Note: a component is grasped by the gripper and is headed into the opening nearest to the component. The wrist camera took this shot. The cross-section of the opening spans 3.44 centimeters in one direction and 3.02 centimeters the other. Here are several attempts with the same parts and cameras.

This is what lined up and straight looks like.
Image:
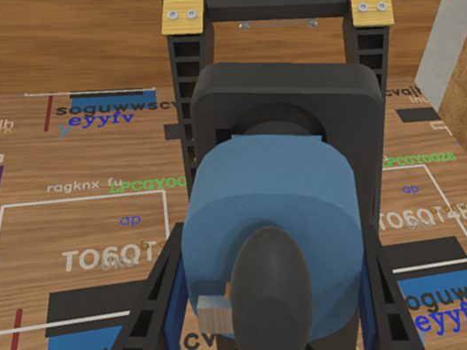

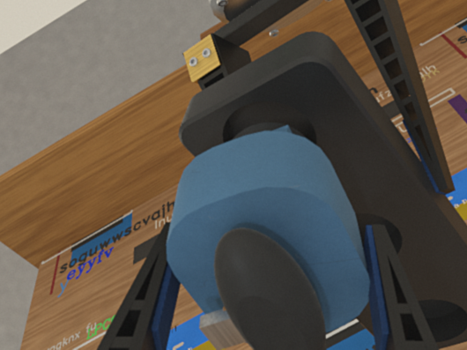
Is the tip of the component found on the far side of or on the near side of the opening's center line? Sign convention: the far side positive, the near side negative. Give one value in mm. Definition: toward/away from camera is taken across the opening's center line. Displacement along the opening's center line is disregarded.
-2.0

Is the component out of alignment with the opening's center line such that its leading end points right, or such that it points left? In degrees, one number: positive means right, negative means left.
-6
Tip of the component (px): (269, 156)
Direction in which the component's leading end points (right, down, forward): [-0.04, -0.50, 0.87]
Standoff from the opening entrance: 10.3 mm

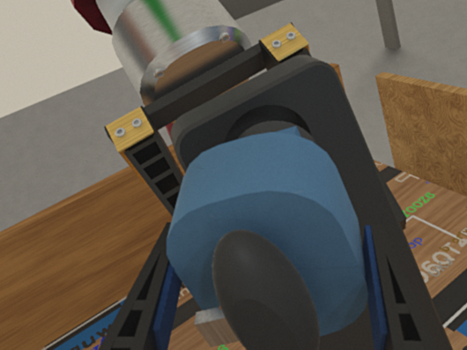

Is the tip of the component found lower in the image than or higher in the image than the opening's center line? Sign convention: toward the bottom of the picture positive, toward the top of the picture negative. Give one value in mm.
-2.6

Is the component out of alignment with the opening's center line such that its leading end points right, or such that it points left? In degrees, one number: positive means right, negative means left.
17
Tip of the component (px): (276, 155)
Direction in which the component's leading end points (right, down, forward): [0.01, -0.52, 0.85]
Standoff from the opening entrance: 12.7 mm

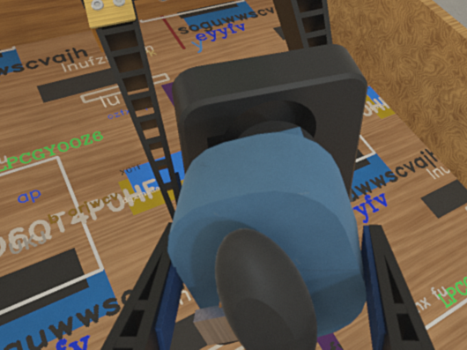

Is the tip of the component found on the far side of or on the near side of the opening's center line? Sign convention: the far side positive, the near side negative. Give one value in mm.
0.9

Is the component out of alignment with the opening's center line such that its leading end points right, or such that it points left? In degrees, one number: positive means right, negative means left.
15
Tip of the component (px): (276, 155)
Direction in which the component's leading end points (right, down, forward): [0.01, -0.52, 0.85]
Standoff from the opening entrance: 6.7 mm

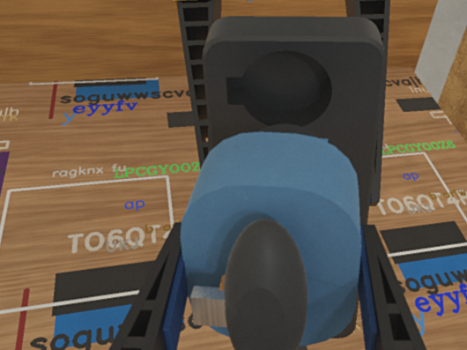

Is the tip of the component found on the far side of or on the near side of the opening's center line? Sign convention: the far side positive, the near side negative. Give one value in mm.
10.3

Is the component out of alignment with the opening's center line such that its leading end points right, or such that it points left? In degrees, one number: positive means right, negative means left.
4
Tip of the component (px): (286, 159)
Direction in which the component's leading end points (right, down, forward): [0.09, -0.48, 0.88]
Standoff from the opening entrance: 21.8 mm

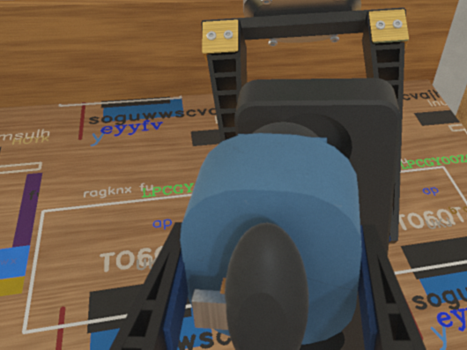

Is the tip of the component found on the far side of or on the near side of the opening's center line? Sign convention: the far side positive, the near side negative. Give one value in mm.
-17.3

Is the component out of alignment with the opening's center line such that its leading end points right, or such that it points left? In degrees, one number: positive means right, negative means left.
2
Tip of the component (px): (285, 156)
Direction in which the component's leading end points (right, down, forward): [0.08, -0.50, 0.86]
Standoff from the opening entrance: 27.1 mm
